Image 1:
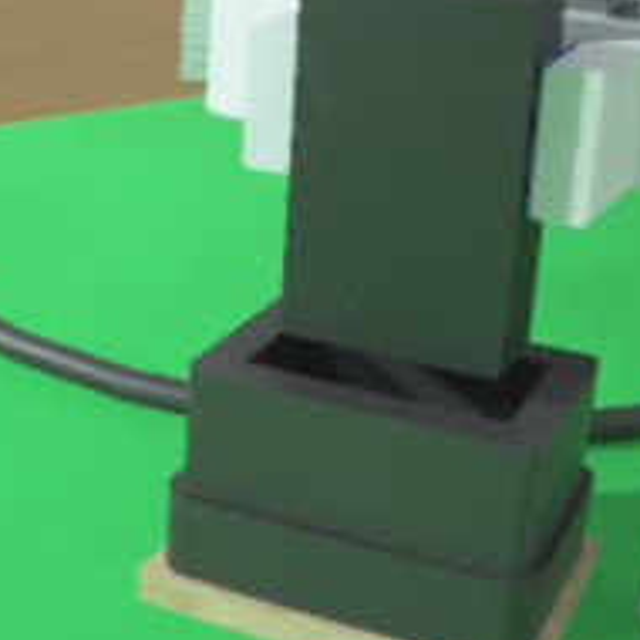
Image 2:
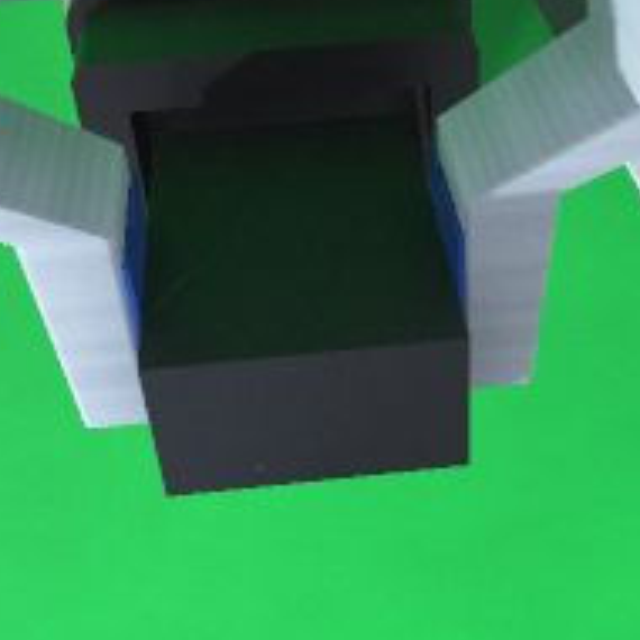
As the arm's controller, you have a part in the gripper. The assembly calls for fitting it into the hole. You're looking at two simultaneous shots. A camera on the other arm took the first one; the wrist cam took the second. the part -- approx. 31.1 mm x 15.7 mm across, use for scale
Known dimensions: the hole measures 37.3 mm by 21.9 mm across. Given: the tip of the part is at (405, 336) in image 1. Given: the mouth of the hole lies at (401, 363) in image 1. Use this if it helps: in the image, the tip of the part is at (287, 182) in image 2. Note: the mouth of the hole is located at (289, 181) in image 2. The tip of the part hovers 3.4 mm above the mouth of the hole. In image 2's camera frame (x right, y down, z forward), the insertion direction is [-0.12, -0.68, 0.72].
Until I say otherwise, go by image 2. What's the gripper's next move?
It's lined up and straight, so slide it straight in.
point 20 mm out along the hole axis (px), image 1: (414, 223)
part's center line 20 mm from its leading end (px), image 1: (418, 195)
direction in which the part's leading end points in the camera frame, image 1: [-0.03, 0.96, 0.26]
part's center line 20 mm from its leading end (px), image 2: (296, 265)
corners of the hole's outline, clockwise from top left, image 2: (128, 112), (430, 86), (433, 243), (160, 269)
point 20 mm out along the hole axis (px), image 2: (298, 261)
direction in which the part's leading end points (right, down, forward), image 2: [-0.12, -0.69, 0.72]
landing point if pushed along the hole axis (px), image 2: (286, 169)
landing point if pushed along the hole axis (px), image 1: (403, 358)

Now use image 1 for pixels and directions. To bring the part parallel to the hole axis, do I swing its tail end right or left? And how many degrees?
0.2° right
